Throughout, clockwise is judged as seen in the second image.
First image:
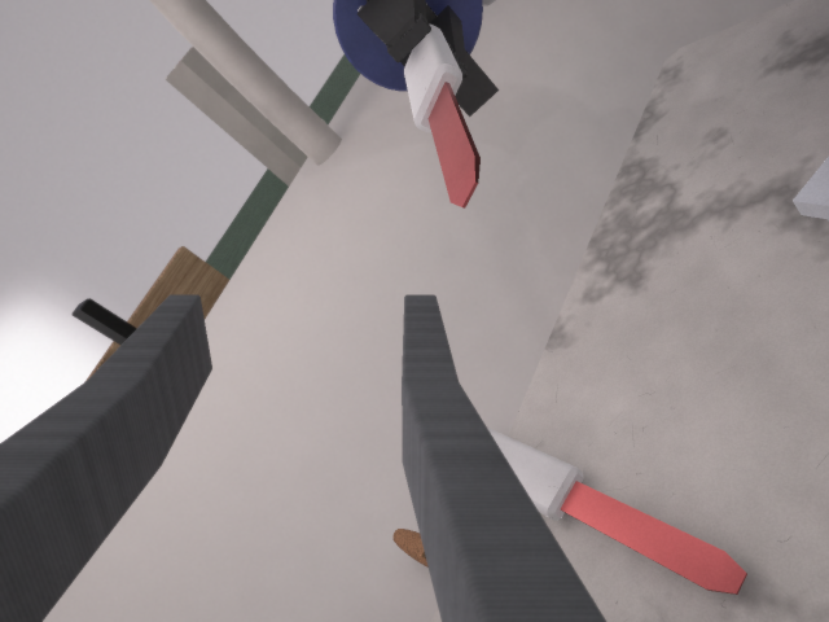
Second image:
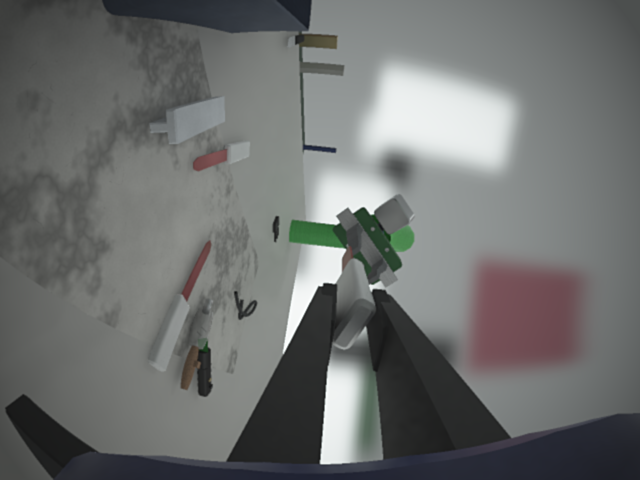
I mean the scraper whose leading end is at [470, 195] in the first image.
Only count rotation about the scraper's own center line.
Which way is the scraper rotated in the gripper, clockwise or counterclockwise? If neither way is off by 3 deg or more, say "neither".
Clockwise
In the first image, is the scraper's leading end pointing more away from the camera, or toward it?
Toward
